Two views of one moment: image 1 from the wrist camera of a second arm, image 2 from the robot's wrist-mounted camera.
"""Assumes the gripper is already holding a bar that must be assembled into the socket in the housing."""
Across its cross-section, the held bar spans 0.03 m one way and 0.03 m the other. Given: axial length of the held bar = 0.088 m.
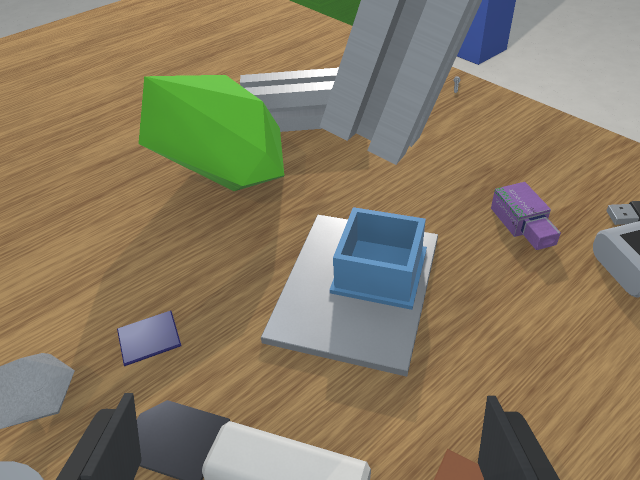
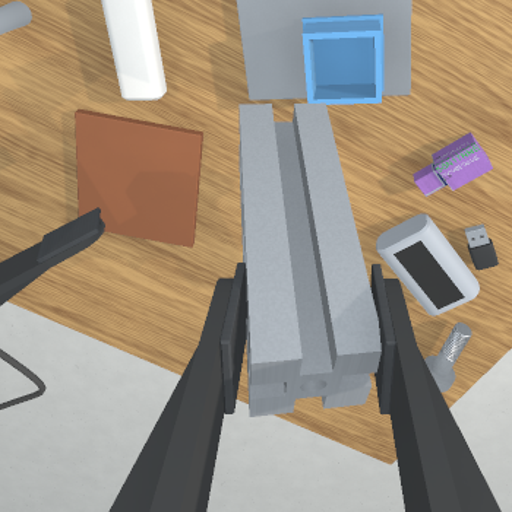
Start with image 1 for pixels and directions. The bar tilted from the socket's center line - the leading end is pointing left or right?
left

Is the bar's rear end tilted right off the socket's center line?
yes

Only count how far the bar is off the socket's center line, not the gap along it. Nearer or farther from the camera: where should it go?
farther

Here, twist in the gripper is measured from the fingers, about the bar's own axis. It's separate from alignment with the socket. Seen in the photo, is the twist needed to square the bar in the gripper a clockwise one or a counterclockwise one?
It's a counterclockwise twist.

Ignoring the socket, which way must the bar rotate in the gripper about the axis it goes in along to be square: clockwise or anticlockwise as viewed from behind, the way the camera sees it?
anticlockwise

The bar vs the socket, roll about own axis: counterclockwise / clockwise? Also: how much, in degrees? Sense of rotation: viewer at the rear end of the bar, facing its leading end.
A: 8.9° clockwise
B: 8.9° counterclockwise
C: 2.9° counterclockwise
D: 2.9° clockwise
A

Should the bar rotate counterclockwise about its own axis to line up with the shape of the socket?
yes

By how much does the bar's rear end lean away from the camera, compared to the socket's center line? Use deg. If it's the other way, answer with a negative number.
+7.8

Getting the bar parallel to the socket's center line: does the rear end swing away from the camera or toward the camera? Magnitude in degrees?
7.8° toward
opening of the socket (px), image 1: (380, 237)
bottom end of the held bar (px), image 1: (371, 132)
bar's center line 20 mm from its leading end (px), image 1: (391, 81)
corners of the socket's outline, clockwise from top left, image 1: (357, 211), (418, 221), (406, 266), (340, 254)
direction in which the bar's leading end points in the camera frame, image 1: [-0.29, 0.76, 0.59]
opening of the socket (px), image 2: (343, 69)
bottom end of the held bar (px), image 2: (280, 135)
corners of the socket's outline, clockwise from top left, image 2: (308, 39), (374, 36), (375, 97), (313, 99)
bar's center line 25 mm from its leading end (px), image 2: (287, 186)
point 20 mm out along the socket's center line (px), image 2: (341, 83)
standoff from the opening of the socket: 71.9 mm
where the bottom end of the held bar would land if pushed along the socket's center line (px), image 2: (301, 69)
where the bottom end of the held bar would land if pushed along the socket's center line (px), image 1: (369, 267)

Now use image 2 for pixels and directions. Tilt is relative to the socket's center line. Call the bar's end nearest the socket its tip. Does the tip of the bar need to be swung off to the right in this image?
Yes.

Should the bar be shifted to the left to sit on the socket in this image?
No

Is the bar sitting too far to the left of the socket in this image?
Yes
